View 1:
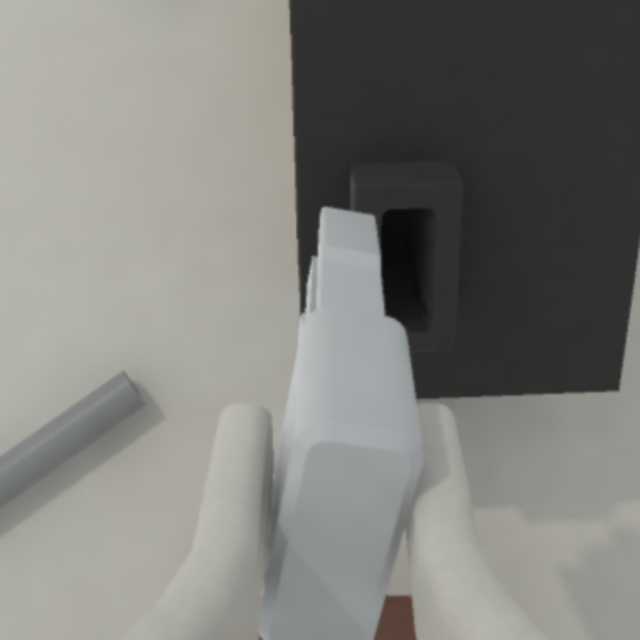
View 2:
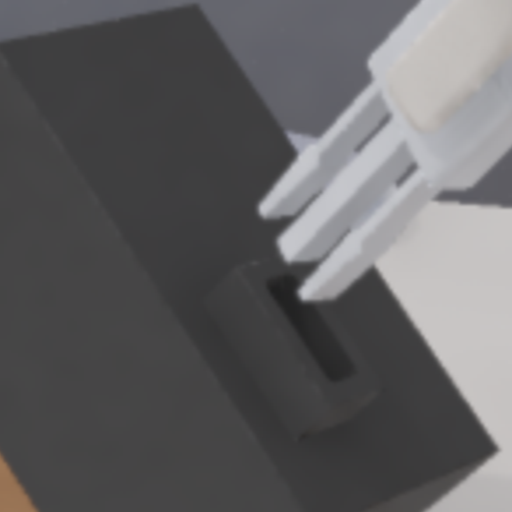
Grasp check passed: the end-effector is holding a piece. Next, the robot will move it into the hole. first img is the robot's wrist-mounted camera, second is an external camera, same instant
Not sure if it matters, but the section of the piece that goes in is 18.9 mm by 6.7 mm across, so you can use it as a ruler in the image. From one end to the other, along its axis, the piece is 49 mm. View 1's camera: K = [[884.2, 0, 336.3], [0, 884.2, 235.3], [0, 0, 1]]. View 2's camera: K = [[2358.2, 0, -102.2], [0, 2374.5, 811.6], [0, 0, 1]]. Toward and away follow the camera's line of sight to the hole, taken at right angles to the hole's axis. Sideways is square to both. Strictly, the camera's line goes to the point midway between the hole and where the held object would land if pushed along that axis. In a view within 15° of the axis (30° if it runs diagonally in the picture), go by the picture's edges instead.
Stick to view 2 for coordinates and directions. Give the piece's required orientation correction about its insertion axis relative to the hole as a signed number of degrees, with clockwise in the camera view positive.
-11°
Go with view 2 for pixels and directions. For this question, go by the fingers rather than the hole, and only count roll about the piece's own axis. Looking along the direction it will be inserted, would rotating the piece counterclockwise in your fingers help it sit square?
Yes
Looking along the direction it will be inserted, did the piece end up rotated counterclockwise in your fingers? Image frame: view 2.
No
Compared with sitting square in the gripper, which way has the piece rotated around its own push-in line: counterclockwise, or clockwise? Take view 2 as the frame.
It has rotated clockwise, by 11 degrees.
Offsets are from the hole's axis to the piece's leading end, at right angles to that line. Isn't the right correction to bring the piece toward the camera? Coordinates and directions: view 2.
No
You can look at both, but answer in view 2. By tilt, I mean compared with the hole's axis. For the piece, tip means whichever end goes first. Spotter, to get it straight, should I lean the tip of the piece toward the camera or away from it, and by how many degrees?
Toward the camera, 3°
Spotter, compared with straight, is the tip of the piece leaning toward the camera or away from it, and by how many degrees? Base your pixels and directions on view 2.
Away from the camera, 3°
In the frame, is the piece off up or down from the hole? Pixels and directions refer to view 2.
up
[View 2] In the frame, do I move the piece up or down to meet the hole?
down
